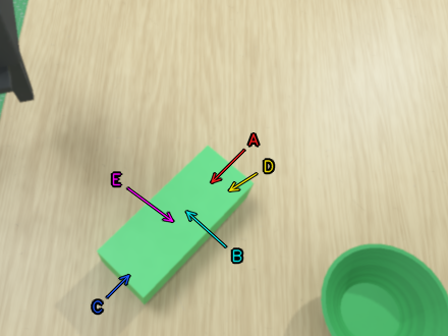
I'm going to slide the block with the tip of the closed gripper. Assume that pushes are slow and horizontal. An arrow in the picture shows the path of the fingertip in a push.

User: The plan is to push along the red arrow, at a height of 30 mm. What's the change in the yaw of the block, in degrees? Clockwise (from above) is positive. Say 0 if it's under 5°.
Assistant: 0
